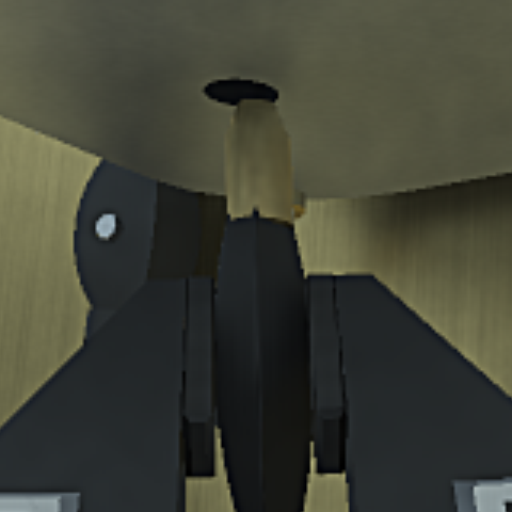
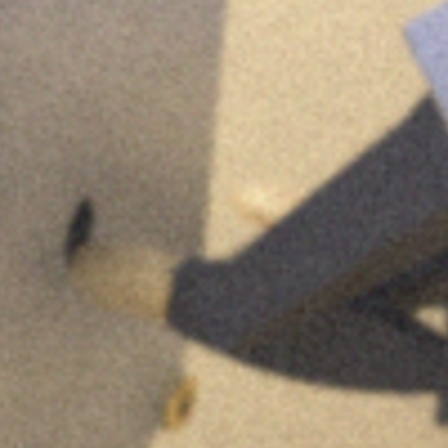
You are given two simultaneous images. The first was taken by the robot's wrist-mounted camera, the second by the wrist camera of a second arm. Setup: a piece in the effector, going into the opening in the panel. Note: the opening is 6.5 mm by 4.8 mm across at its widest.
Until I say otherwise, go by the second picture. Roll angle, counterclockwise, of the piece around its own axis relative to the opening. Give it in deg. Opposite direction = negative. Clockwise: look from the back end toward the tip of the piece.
1
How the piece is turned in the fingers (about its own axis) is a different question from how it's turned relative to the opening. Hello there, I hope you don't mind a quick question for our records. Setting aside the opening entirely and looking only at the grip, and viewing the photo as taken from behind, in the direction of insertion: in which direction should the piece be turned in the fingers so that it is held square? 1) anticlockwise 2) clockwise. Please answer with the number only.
2
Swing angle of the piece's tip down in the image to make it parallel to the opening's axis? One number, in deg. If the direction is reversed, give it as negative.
0
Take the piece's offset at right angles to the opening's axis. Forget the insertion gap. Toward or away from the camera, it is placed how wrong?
Too far away from the camera
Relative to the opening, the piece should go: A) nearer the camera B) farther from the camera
A
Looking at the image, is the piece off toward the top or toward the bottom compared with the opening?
It's off toward the bottom of the image.
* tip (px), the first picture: (257, 105)
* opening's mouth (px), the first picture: (241, 93)
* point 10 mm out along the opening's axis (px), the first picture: (245, 232)
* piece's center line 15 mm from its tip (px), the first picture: (263, 312)
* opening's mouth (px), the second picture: (79, 234)
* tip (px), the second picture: (77, 265)
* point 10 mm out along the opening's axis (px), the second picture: (193, 265)
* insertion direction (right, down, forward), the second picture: [-0.83, -0.29, 0.47]
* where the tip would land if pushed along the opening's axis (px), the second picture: (76, 265)
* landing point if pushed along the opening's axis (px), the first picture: (257, 103)
